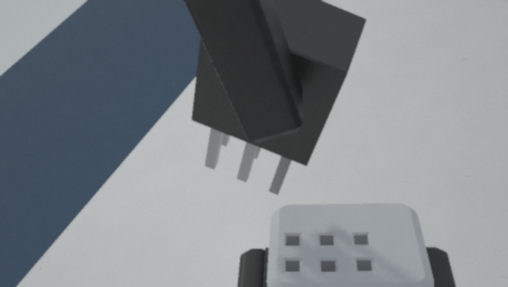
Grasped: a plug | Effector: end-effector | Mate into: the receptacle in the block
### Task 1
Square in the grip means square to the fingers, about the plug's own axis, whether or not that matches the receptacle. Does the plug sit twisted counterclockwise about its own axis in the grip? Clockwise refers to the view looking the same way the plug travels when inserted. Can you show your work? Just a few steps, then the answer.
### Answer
Across its tip, its midline runs from x=212, y=150 to x=284, y=179
Square in the fingers, that would run from x=210, y=157 to x=285, y=173
So it's rolled about 13° clockwise
So: no

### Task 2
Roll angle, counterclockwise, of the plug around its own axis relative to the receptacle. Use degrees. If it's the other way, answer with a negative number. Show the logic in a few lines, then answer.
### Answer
Across its tip, its midline runs from x=212, y=150 to x=284, y=179
Matched to the receptacle, that would run from x=210, y=157 to x=285, y=172
So it's rolled about 14° clockwise
So: -14

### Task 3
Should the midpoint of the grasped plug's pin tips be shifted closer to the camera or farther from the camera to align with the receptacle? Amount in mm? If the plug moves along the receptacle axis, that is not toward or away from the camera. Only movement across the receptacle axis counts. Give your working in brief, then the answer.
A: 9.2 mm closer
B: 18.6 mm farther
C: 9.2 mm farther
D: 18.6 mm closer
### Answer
Tip at x=248, y=165, receptacle at x=327, y=251
Gap along the axis ≈ 11.4 mm
Pushed straight in, it lands at x=252, y=201
Its miss has a component of 53.5 px farther from the camera
Scale that way ≈ 2.87 px/mm
Offset = 53.5 / 2.87 = 18.6 mm
So: D

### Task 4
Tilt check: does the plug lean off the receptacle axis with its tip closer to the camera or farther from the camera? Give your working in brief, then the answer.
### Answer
If it were straight, the plug would be seen about 53° from end-on
It's seen about 41° from end-on
Its tail end leans 53 - 41 = 12° closer to the camera, so its tip points farther from the camera
So: farther

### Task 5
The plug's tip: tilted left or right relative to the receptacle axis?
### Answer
left

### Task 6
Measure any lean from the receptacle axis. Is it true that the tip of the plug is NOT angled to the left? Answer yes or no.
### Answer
no

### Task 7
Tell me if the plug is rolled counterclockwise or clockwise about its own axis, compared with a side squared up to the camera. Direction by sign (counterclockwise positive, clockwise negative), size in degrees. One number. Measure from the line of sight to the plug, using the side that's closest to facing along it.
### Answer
-7
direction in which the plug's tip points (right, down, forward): [-0.23, 0.50, 0.84]
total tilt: 20°
